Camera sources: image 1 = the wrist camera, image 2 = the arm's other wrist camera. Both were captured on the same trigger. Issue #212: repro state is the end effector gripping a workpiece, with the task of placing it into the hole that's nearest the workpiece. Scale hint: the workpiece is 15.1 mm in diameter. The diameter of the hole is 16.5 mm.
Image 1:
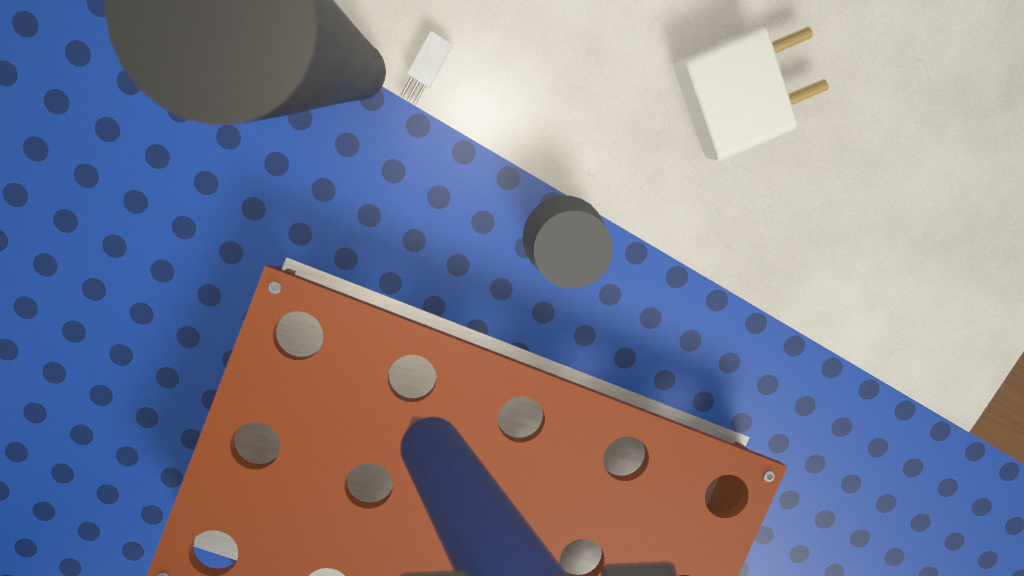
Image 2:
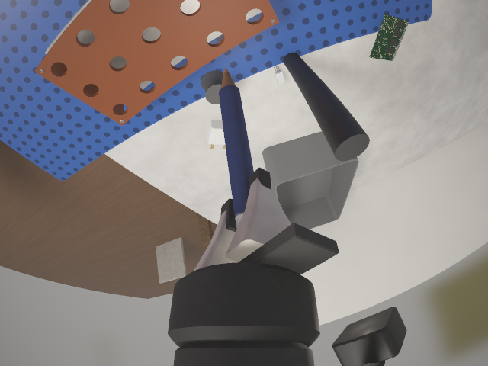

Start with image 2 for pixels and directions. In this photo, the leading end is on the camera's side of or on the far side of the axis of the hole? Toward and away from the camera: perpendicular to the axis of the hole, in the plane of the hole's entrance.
Far side
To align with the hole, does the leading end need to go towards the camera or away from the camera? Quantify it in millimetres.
1.3 mm towards
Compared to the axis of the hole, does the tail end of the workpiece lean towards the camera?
No
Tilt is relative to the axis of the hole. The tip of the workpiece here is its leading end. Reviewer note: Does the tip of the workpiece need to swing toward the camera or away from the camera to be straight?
The tip needs to swing 7.0° away from the camera.
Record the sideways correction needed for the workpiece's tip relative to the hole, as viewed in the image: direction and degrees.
Left, 9.7°
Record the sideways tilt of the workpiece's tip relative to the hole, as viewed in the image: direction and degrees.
Right, 9.7°
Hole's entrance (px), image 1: (412, 378)
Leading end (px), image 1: (413, 418)
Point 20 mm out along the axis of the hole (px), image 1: (409, 394)
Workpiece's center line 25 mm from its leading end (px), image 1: (430, 446)
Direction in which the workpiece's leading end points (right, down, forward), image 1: [-0.30, -0.11, 0.95]
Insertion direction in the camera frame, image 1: [-0.09, -0.12, 0.99]
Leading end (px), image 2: (225, 68)
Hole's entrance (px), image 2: (215, 39)
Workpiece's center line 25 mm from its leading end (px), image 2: (229, 92)
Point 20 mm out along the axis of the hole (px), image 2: (220, 49)
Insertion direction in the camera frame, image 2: [-0.28, -0.86, 0.44]
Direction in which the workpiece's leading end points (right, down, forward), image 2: [-0.14, -0.94, 0.30]
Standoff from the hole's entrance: 45.6 mm
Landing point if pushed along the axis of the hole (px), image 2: (214, 41)
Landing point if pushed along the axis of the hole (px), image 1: (419, 378)
